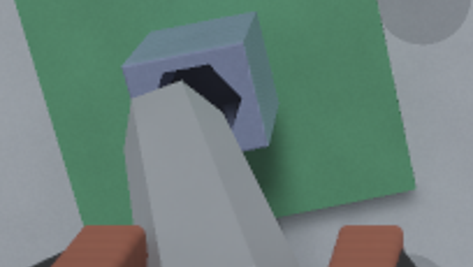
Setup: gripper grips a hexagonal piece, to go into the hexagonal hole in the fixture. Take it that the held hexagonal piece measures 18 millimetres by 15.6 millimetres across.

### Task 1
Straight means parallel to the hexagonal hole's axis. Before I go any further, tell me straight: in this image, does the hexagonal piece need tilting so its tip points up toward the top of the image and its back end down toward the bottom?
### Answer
Yes

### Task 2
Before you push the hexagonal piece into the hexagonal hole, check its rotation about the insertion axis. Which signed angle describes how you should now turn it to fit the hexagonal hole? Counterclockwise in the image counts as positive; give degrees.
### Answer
-7°

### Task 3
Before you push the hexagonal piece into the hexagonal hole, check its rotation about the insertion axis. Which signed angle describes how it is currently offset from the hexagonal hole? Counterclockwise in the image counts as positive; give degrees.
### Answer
+7°

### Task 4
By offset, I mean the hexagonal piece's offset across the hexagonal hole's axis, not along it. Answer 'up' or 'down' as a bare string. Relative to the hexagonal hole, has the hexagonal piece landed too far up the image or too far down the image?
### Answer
up

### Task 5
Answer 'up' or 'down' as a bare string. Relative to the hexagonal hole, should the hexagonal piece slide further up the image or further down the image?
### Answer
down

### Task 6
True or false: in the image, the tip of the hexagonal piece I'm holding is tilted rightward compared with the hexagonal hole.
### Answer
False

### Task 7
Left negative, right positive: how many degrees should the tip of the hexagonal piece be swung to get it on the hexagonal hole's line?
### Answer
11°
